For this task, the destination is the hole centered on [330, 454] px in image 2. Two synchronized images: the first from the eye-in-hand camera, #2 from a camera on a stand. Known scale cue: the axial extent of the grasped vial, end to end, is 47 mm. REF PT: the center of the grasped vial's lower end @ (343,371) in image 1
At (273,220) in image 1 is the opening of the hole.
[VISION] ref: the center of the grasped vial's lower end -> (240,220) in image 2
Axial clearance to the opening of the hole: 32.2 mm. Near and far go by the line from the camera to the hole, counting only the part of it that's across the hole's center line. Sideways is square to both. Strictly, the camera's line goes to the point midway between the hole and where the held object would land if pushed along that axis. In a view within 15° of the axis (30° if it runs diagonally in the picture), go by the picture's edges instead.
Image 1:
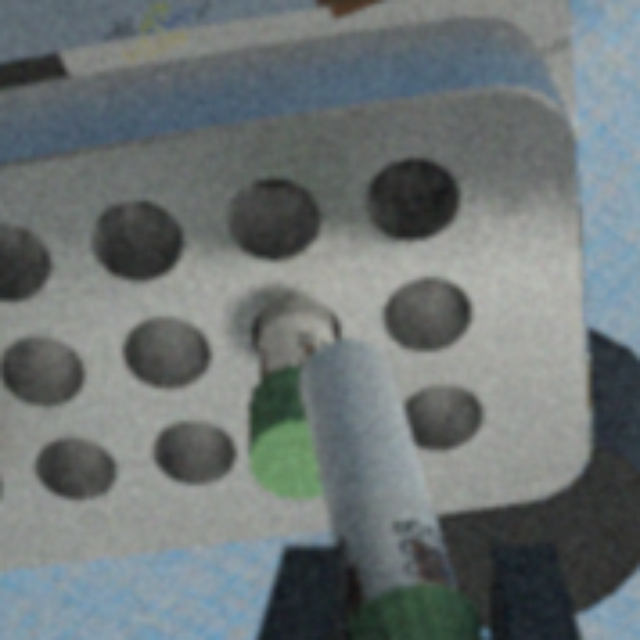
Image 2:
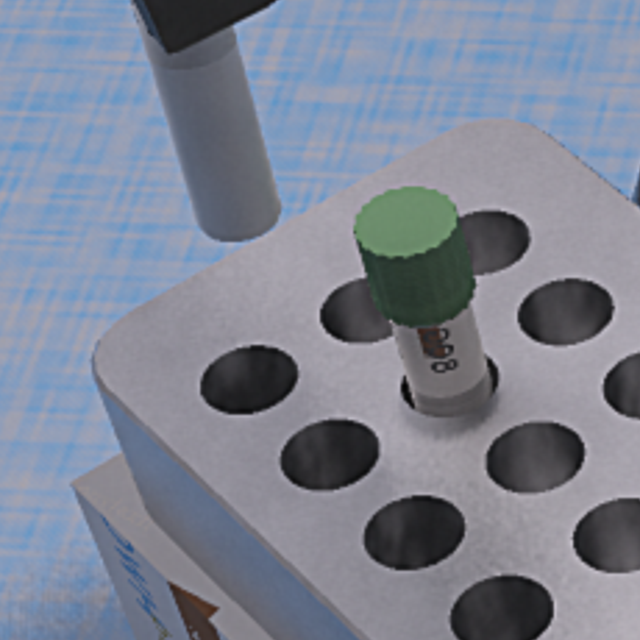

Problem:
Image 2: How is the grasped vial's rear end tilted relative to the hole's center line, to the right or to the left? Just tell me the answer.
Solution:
Right

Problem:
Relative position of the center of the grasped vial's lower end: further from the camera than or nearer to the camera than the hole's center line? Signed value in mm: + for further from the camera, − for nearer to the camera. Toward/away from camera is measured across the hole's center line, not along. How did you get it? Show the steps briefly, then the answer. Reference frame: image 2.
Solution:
Image 2: tip at (240,220), hole at (330,454)
Image 1: tip at (343,371), hole at (273,220)
Let g be the gap along the axis, d the offset away from image 2's camera, and s the offset to the right in image 2
s ≈ -1.4 mm
In image 2 it looks 28.3 mm out along the axis: 0.72 g + 0.69 d = 28.3
In image 1 it looks 7.5 mm across the axis (right is positive): 0.98 d - 0.2 s = 7.5
Solving: g = 32.2 mm, d = 7.4 mm
So: 7.4

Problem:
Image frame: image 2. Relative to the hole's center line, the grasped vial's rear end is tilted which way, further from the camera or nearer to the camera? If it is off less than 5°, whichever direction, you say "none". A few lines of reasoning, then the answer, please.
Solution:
If it were straight, the grasped vial would be seen about 50° from end-on
It's seen about 57° from end-on
Its rear end leans 57 - 50 = 7° further from the camera, so its tip points nearer to the camera
So: Further

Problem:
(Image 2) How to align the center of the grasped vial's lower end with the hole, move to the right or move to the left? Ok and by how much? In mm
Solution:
1.4 mm right
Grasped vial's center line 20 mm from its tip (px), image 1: (377,503)
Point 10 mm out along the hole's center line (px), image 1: (273,262)
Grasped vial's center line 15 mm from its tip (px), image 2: (209,107)
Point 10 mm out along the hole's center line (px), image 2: (311,396)
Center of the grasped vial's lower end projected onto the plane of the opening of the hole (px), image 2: (305,417)
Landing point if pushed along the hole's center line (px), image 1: (332,221)

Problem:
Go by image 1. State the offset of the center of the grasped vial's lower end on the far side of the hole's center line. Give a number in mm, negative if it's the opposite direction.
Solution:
0.4
